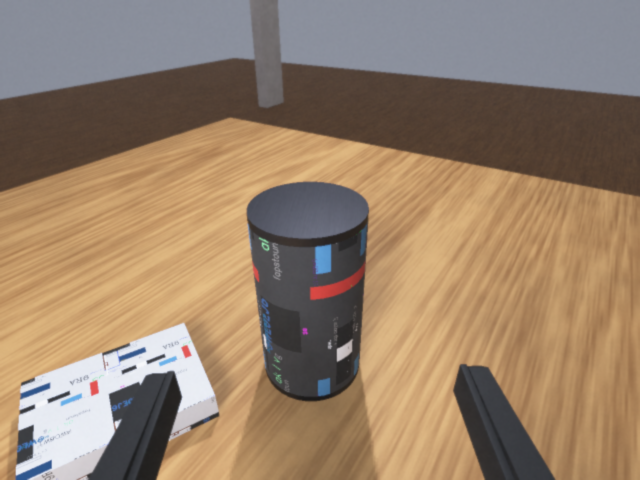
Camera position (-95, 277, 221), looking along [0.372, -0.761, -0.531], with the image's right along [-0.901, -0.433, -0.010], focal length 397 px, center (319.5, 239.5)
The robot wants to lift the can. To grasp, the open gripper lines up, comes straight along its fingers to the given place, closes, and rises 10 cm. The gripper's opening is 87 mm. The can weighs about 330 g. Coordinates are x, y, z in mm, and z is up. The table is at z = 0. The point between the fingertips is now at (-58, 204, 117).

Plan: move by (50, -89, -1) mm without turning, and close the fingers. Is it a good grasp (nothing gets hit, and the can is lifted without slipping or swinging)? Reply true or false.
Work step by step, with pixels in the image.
Open fingertips: (225, 224) and (388, 221)
Their height above the table: 116 mm
Way in: clear.
The fingers overlap it by 25 mm from their tips.
Width at the pads: 63 mm
Once gripped, the pads press on it about 15° from head-on.
Weight: about 330 g
Center of mass: (310, 293)
The pads can hold that.
Answer: true
